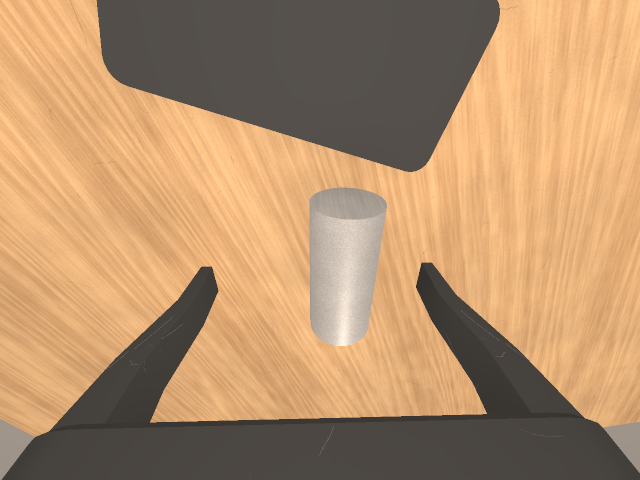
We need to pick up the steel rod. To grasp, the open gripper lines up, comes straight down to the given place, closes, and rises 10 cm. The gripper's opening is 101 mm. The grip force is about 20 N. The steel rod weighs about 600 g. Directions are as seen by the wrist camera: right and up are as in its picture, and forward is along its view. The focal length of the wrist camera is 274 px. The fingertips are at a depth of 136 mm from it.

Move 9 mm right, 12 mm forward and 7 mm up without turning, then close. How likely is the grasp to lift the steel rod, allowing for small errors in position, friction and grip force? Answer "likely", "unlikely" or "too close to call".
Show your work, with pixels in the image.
Open fingertips: (240, 262) and (427, 259)
Their height above the table: 13 mm
Way in: clear.
The fingers overlap it by 23 mm from their tips.
Width at the pads: 34 mm
Once gripped, the pads press on it head-on.
Weight: about 600 g
Center of mass: (342, 270), 3 mm horizontally from the middle of where it's gripped
The pads can hold that.
Answer: likely

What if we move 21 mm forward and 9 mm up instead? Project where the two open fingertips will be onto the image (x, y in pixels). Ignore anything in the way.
(229, 257) and (405, 254)

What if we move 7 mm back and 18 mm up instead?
(209, 242) and (424, 238)
